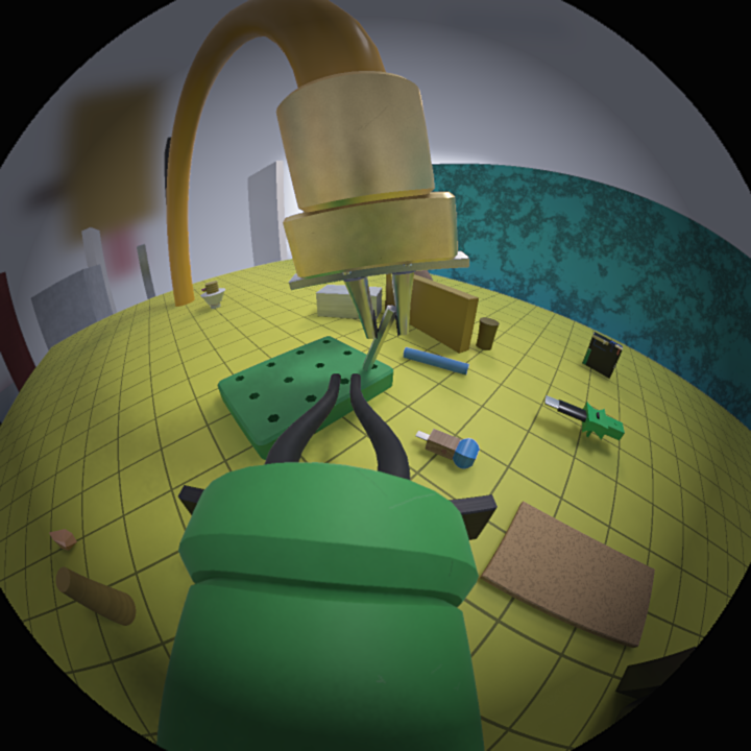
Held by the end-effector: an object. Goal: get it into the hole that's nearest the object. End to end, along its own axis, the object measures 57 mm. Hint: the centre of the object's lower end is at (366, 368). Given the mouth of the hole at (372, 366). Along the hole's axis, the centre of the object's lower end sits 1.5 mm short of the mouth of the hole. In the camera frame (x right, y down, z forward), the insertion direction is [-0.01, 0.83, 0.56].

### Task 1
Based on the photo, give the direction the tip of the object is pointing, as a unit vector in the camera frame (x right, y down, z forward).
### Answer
[-0.30, 0.63, 0.71]

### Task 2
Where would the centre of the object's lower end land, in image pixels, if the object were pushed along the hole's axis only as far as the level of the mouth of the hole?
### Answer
(366, 369)

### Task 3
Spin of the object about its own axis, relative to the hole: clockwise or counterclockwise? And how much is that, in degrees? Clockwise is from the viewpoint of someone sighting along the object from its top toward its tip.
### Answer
Unclear from this view: somewhere between 9° clockwise and 38° counterclockwise. I'd look again from closer, or from another side.

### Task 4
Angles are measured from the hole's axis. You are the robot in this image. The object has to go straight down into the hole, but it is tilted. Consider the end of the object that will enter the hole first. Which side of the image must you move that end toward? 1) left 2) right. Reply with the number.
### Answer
2

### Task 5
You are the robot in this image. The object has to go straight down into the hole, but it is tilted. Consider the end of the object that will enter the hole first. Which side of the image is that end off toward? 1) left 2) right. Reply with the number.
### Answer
1

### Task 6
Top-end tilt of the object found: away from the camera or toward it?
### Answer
The top end is tilted 14° toward the camera.

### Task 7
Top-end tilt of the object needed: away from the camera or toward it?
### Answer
The top end needs tilting 14° away from the camera.

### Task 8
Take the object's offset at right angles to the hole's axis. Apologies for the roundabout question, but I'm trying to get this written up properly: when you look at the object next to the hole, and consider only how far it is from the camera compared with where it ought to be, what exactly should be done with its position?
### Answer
Move it farther from the camera

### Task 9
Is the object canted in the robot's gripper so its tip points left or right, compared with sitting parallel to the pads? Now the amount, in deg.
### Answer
Left, 27°
